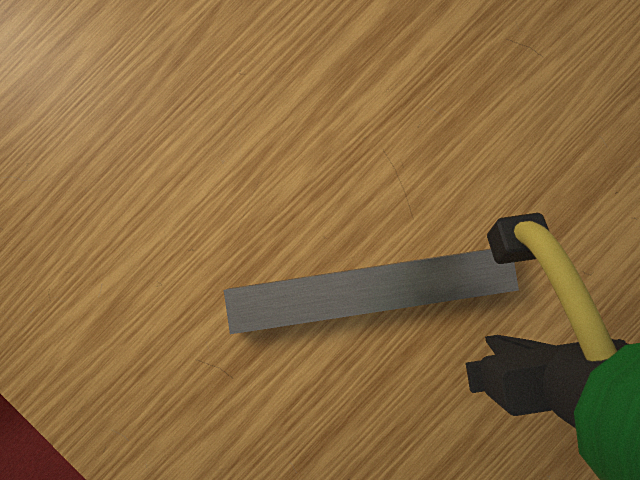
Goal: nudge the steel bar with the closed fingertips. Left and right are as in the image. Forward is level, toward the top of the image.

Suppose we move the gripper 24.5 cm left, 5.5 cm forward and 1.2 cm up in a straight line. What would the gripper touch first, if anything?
The steel bar
